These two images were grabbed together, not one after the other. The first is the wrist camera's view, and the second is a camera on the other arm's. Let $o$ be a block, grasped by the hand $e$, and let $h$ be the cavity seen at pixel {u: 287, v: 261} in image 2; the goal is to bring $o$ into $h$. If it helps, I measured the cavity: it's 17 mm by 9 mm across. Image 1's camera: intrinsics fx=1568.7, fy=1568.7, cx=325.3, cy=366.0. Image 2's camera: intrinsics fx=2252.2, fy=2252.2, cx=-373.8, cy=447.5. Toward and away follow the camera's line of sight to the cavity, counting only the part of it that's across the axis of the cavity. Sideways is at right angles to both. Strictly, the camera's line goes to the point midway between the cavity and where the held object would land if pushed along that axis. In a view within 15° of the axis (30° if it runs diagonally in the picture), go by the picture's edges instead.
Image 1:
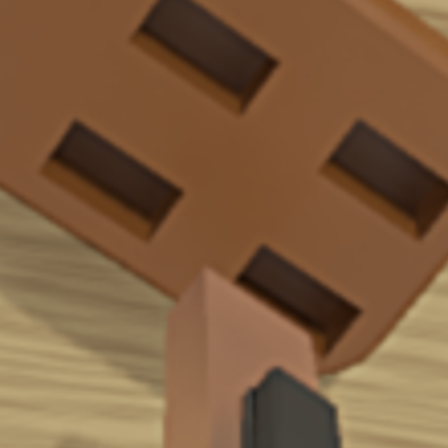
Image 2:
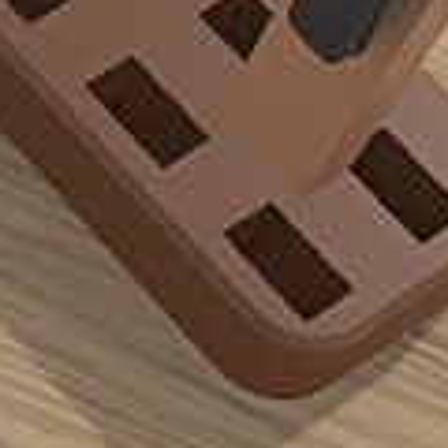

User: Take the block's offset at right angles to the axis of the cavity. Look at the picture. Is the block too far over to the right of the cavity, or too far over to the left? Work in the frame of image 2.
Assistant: left
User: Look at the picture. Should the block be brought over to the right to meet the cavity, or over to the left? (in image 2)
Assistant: right
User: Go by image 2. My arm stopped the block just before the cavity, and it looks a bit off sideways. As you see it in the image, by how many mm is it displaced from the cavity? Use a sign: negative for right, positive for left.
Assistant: +8 mm
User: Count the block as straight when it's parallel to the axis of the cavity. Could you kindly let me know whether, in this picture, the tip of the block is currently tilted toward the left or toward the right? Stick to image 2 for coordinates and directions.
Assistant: The tip is tilted toward the left.
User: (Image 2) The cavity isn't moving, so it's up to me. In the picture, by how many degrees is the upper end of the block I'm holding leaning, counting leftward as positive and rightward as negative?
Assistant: -3°
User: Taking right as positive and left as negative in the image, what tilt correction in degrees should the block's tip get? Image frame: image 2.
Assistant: 3°
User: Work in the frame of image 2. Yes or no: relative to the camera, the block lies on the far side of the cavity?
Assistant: Yes
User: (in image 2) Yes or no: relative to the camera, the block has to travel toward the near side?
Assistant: Yes
